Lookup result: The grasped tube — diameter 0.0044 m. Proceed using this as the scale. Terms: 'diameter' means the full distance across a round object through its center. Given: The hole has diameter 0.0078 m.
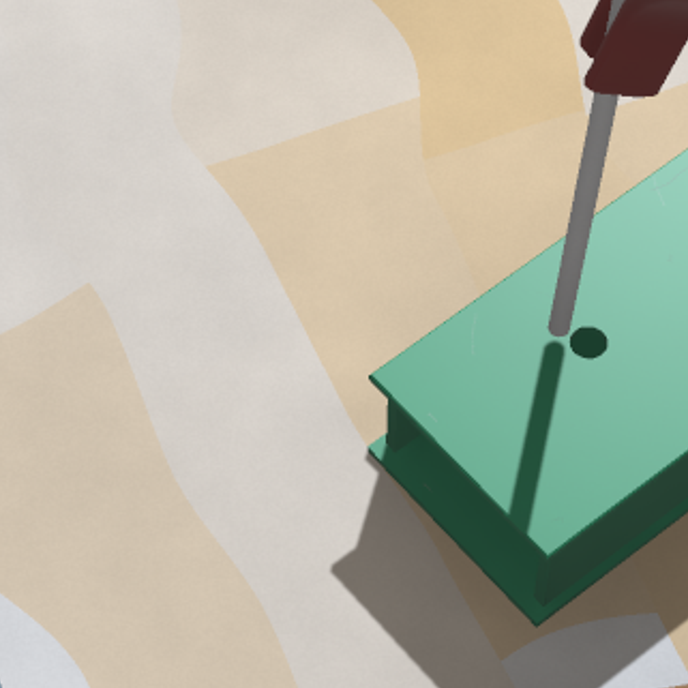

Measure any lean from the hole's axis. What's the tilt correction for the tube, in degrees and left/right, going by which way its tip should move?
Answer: 2° right
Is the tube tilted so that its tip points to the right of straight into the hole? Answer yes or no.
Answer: no
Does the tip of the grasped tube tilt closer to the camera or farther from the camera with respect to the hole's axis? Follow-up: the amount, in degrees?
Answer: 4° closer
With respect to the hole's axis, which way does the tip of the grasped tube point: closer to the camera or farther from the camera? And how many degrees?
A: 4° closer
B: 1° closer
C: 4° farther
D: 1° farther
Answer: A
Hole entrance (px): (588, 342)
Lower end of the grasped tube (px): (558, 328)
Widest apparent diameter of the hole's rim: 38 px
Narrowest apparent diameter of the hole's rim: 32 px
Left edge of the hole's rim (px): (569, 339)
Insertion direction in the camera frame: [0.06, 0.48, 0.88]
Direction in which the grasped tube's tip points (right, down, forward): [0.02, 0.53, 0.85]
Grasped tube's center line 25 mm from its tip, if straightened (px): (568, 260)
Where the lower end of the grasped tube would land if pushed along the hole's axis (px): (557, 337)
